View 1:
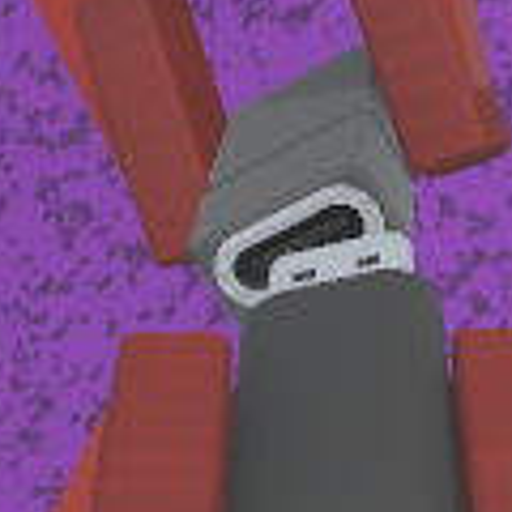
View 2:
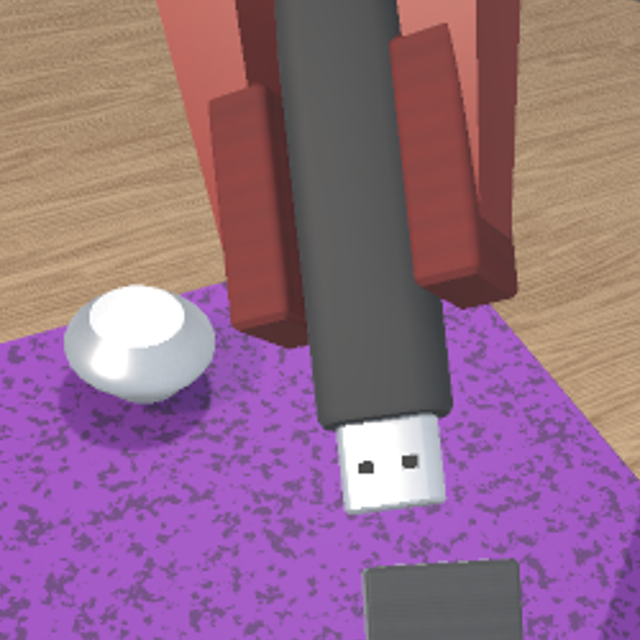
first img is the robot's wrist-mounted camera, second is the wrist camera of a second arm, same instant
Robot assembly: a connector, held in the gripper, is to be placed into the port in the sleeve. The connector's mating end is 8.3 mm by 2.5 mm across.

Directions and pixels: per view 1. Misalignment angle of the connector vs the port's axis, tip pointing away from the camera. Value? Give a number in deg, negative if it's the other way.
-2
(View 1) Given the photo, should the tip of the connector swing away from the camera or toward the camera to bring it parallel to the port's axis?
away
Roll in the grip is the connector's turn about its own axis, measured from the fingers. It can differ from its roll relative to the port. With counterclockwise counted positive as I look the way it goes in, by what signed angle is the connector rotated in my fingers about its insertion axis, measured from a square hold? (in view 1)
14°
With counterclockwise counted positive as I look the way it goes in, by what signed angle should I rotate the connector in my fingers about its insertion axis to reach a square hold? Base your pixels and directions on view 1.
-14°
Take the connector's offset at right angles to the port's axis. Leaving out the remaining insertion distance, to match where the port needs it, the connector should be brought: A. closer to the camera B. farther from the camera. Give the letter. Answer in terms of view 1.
B
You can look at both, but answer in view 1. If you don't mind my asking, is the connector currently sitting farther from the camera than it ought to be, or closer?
closer
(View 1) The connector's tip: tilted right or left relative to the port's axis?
left
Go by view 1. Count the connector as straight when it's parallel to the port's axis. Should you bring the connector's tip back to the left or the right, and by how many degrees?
The right, 4°
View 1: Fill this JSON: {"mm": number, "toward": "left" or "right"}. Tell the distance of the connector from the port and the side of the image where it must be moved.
{"mm": 2.6, "toward": "left"}
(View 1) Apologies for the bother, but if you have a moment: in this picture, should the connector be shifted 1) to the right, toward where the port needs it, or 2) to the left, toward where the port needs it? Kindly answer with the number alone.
2
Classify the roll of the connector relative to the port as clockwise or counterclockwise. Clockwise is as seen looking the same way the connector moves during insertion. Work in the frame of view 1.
clockwise
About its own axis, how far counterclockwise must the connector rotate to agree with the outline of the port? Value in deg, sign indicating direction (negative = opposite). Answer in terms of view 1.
16
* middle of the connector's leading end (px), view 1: (340, 260)
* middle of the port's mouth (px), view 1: (298, 247)
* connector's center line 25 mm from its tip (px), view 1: (343, 509)
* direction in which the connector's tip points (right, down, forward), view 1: [0.00, -0.46, 0.89]
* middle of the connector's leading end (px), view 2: (395, 508)
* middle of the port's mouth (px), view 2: (438, 563)
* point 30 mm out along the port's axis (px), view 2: (414, 183)
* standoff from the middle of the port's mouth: 4.6 mm
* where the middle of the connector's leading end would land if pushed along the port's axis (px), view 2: (399, 565)
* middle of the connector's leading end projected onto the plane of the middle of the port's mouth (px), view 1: (345, 227)
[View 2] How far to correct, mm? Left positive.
-3.1 mm
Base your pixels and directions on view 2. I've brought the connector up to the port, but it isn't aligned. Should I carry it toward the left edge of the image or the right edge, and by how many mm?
The right edge, 3.1 mm
